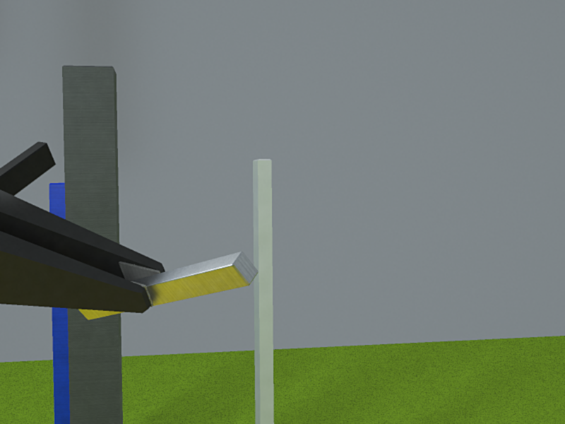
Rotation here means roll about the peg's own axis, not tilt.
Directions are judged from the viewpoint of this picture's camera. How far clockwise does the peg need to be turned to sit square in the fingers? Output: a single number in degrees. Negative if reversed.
4
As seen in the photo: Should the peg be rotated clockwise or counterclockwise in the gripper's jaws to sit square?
Clockwise
